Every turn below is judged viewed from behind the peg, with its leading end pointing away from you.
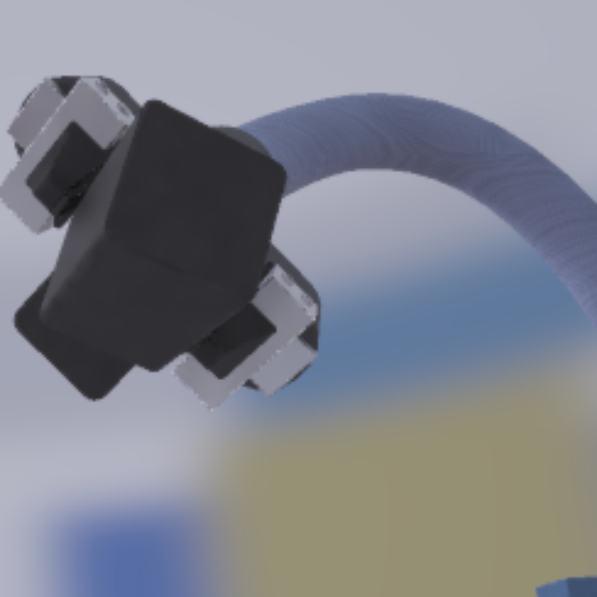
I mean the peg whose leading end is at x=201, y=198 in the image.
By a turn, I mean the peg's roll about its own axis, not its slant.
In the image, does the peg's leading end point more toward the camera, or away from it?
Toward
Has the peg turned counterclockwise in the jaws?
No
